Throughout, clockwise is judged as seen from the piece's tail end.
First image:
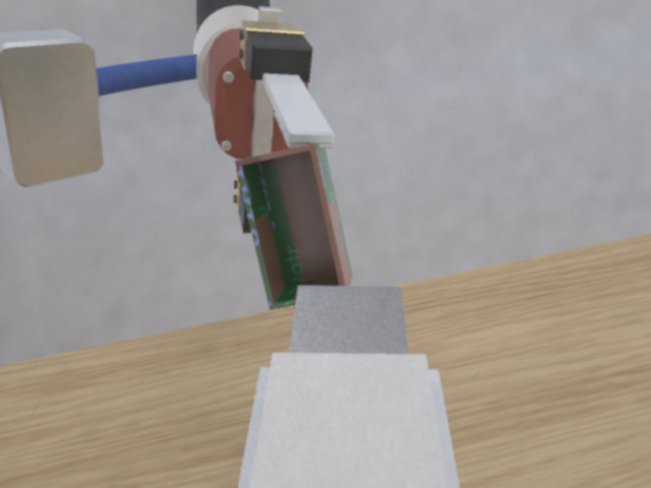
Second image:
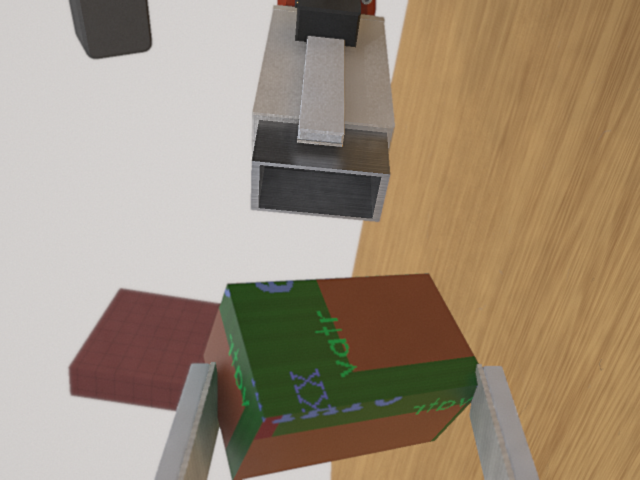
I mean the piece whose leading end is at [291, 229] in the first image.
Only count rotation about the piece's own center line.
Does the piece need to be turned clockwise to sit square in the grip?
no
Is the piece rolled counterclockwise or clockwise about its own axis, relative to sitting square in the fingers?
clockwise
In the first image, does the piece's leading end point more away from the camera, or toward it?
toward
